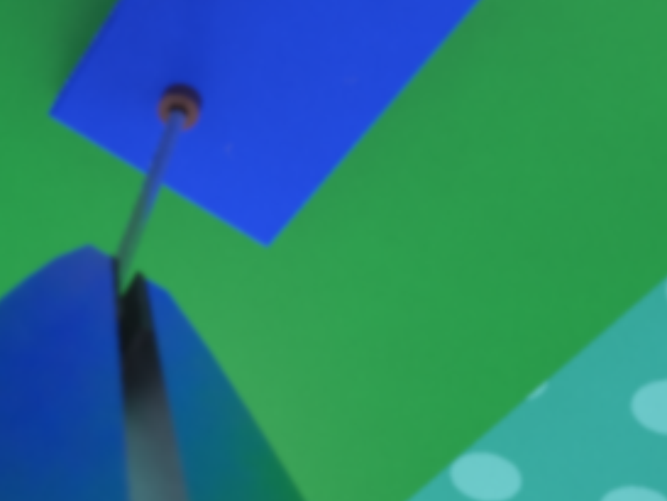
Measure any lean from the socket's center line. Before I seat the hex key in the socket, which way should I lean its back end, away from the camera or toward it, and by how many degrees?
Toward the camera, by 3 degrees.
